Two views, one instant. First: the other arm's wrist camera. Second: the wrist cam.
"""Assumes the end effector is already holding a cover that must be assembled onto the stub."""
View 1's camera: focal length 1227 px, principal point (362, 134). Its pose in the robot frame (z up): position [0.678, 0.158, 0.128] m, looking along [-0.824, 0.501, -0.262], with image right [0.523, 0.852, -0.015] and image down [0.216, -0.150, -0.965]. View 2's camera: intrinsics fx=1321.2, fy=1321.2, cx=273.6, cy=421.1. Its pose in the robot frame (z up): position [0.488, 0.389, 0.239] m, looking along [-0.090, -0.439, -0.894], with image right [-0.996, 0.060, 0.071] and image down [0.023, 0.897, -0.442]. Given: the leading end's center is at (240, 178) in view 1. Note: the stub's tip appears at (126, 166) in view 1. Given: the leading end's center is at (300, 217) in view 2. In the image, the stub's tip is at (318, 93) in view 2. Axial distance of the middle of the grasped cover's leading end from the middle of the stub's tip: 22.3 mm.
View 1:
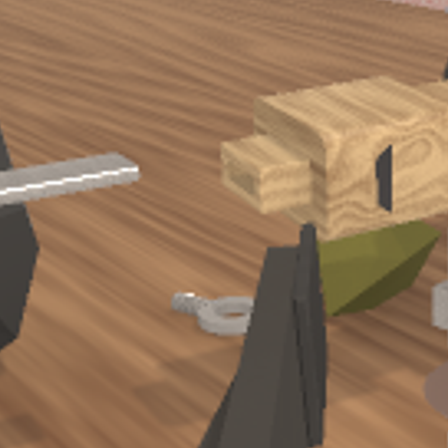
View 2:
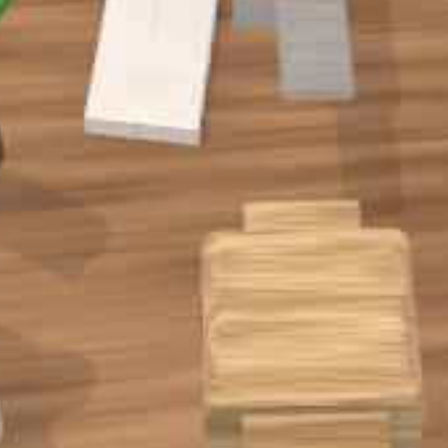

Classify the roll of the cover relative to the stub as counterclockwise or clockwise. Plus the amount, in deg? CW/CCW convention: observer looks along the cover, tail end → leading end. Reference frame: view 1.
counterclockwise, 3 degrees

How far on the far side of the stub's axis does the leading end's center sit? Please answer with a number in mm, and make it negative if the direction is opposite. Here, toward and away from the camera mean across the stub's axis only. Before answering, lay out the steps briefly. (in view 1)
View 1: leading end at (240, 178), stub at (126, 166)
View 2: leading end at (300, 217), stub at (318, 93)
Let g be the gap along the axis, d the offset away from view 1's camera, and s the offset downward in view 1
s ≈ 6.2 mm
In view 1 it looks 21.8 mm out along the axis: 0.94 g - 0.33 d = 21.8
In view 2 it looks -5.0 mm across the axis (right is positive): 0.89 d - 0.46 s = -5.0
Solving: g = 22.3 mm, d = -2.4 mm
Final answer: -2.4

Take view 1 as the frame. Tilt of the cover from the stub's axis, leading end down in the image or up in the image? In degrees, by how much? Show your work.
Leading end at (240, 178)
30 mm back along its center line: (369, 151)
If it were straight, that would be at (366, 154)
The difference has a component of 2.9 px up in the image
At about 4.68 px/mm, that's 2.9 / 4.68 = 0.6 mm
Its tail end leans asin(0.6 / 30) = 1° that way, so its leading end points down in the image
Final answer: down, 1 degree

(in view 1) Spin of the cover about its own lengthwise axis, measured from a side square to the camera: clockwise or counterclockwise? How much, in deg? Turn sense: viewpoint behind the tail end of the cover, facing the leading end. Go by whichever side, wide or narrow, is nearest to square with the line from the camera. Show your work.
Across its leading end, its midline runs from (239, 155) to (241, 200)
Square to the camera, that would run from (235, 154) to (245, 201)
So it's rolled about 22° counterclockwise
Final answer: counterclockwise, 22 degrees

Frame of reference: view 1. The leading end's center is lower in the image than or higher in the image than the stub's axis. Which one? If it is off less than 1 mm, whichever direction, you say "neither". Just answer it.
lower

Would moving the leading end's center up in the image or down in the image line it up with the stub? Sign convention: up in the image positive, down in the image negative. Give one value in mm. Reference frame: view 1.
+6.2
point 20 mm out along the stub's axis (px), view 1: (220, 150)
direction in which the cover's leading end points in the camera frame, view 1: [-0.87, 0.17, -0.47]
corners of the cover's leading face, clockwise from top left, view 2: (243, 201), (360, 199), (355, 234), (243, 235)
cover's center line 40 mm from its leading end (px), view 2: (311, 426)
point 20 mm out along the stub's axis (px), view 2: (327, 188)
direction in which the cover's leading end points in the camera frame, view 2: [-0.03, -0.88, 0.47]
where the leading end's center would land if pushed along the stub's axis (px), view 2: (292, 113)
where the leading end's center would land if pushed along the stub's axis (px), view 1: (136, 197)

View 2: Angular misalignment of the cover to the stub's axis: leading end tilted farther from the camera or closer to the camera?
farther
